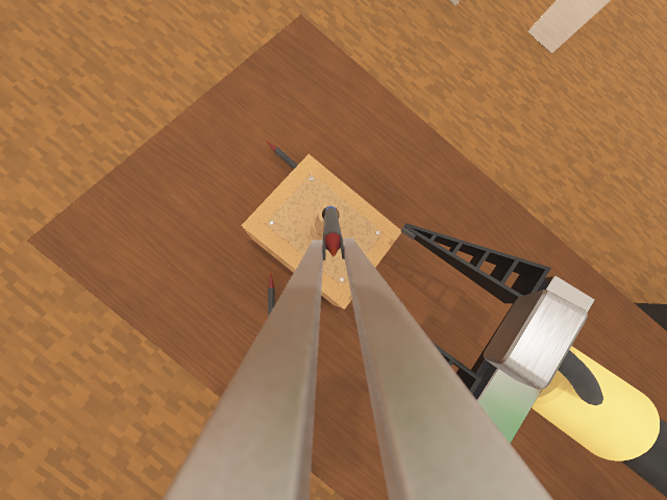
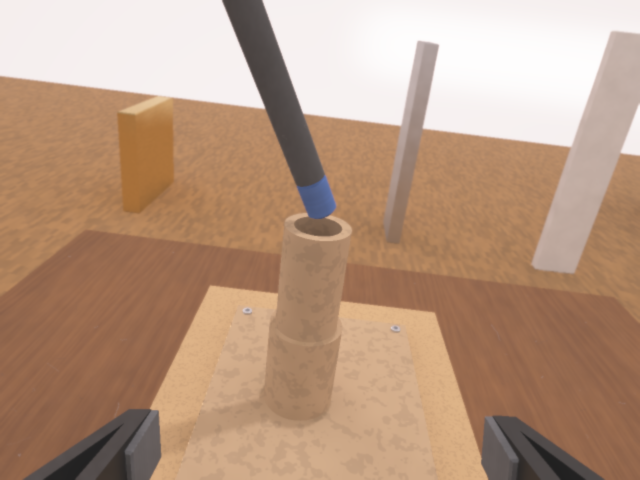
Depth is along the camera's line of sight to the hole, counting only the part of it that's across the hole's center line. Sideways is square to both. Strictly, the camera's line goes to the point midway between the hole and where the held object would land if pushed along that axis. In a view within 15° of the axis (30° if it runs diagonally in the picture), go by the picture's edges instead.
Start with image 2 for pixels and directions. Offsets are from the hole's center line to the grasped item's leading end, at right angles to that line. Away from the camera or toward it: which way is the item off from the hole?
away

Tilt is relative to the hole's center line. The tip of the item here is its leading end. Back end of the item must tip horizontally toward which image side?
Right

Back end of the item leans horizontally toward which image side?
Left

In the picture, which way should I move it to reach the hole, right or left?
left

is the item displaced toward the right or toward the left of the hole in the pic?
toward the right

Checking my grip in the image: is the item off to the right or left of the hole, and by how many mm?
Right, 0.9 mm

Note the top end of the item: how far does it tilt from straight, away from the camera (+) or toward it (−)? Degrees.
-10°

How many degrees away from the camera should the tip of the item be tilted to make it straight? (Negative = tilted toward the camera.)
-10°

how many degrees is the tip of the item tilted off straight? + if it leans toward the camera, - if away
-10°
